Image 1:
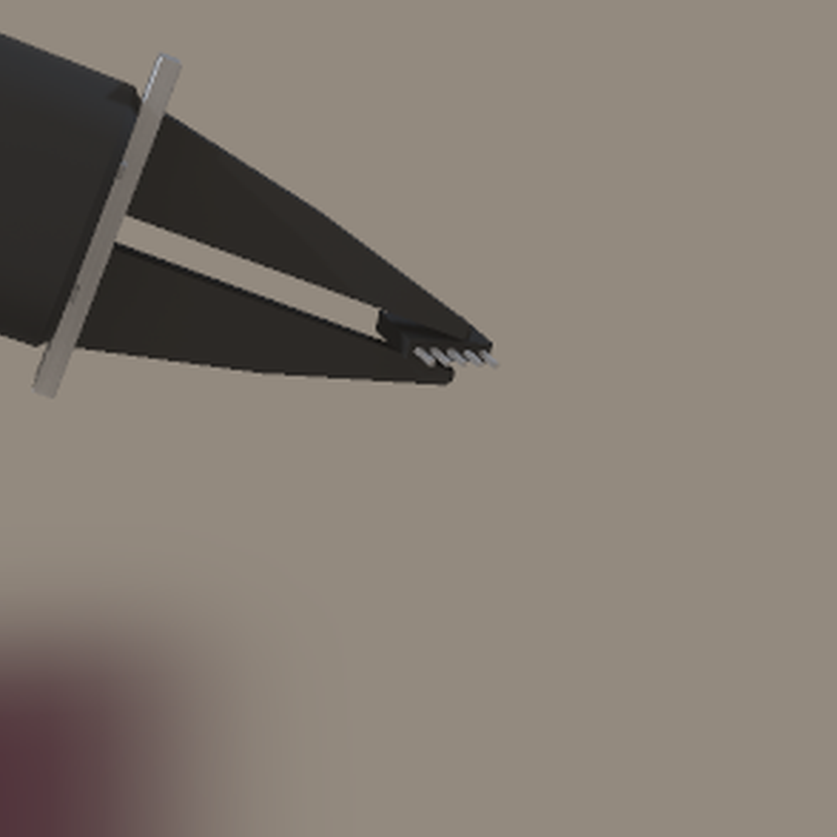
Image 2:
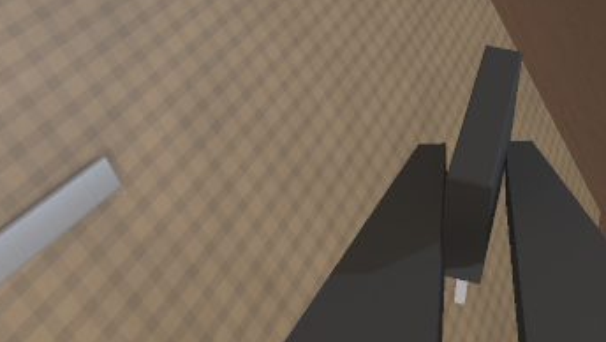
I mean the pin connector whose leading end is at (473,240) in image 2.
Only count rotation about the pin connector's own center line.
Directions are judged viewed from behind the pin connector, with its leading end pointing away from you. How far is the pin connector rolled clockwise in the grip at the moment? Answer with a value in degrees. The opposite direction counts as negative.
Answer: 13

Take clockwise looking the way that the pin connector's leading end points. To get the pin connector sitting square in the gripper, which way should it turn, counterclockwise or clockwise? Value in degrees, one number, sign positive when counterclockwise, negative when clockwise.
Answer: 13

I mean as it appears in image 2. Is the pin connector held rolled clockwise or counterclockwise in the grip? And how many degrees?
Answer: clockwise, 13 deg

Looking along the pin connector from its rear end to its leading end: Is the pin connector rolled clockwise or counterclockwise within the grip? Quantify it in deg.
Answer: clockwise, 13 deg
